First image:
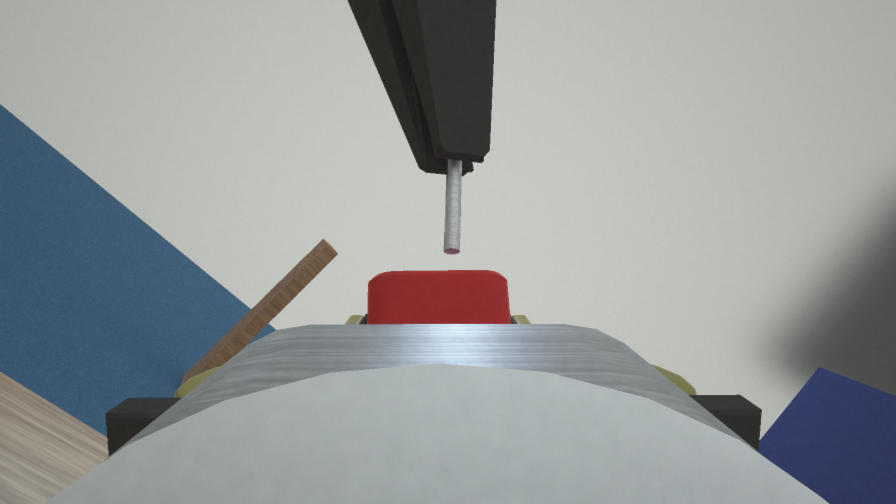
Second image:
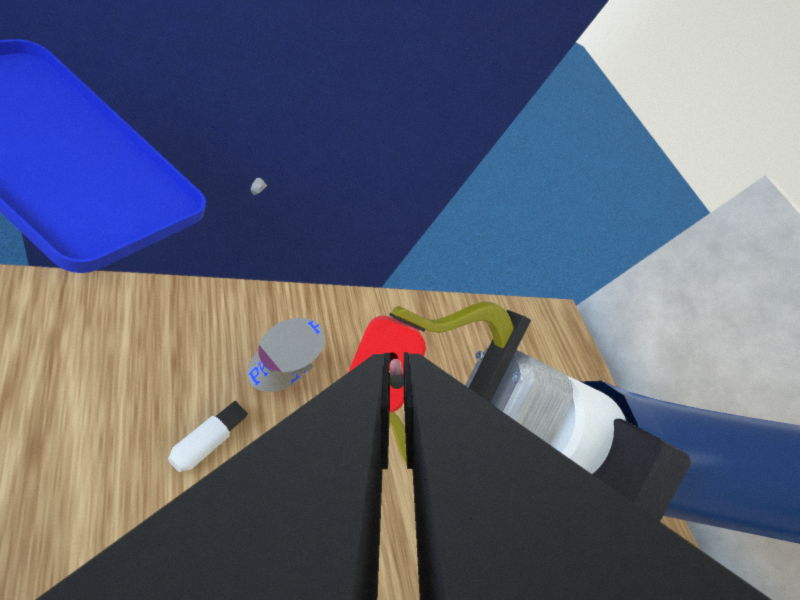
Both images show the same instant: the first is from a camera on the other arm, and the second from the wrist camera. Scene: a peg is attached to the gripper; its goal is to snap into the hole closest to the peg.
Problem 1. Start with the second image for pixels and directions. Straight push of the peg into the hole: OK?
Not yet. Tilt the peg's back end 4° toward the bottom of the picture, pivoting on its tip. Shift the peg 1.3 mm to the left and 0.8 mm toward the top of the picture. Then push it straight in.
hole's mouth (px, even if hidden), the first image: x=453, y=282
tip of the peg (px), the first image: x=451, y=251
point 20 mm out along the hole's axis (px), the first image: x=450, y=212
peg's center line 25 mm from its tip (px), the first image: x=454, y=169
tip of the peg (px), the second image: x=395, y=364
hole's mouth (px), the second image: x=392, y=358
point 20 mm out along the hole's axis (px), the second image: x=392, y=370
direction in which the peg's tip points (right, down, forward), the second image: [-0.02, 0.01, 1.00]
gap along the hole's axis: 8.0 mm
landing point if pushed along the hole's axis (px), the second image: x=395, y=360
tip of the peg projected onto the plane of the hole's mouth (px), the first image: x=453, y=280
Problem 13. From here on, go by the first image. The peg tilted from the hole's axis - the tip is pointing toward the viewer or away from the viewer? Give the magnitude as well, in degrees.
toward, 2°
